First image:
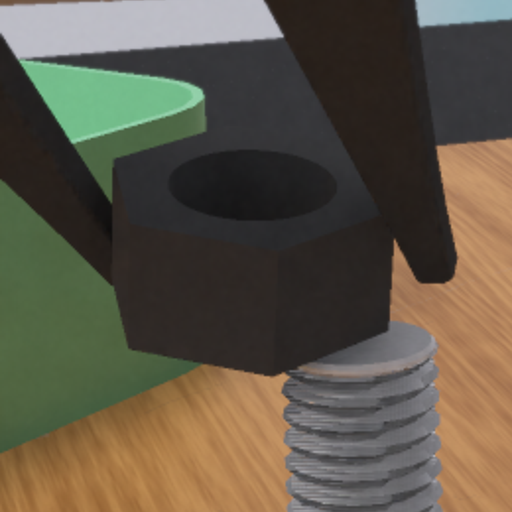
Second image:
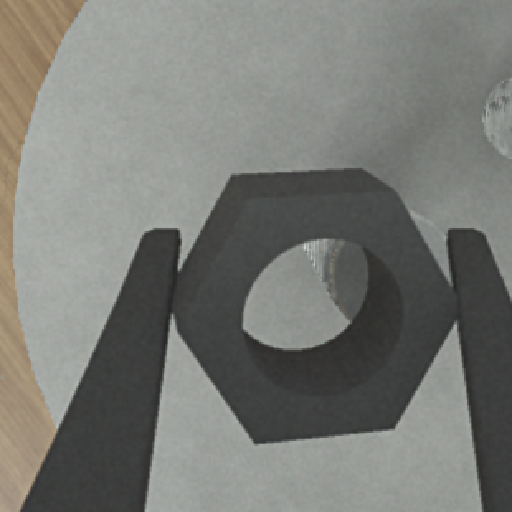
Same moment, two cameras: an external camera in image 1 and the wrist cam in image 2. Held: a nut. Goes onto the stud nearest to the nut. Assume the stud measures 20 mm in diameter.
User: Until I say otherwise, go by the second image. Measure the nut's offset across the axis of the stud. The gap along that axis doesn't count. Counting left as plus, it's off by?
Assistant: 15 mm
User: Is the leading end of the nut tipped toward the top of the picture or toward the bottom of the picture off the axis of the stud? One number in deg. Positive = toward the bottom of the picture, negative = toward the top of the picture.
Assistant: -8
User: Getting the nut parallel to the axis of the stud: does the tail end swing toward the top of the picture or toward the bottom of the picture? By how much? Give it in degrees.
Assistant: up, 8 deg
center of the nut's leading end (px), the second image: (298, 280)
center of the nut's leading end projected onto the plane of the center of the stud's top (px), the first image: (250, 334)
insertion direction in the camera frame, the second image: [-0.07, -0.06, 1.00]
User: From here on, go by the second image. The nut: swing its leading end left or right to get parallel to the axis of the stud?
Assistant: right
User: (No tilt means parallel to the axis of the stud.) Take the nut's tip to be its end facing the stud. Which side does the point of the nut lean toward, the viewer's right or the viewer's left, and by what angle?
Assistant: The viewer's left, 8°
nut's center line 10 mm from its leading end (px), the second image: (313, 302)
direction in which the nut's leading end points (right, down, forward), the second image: [-0.21, -0.20, 0.96]
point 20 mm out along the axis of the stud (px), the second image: (420, 297)
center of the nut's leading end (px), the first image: (248, 306)
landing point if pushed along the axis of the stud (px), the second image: (296, 277)
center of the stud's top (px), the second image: (395, 275)
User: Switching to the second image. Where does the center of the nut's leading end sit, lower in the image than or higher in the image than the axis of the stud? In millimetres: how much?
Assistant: 0 mm
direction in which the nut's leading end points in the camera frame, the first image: [-0.09, 0.93, 0.37]
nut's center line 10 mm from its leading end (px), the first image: (251, 235)
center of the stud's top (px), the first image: (359, 341)
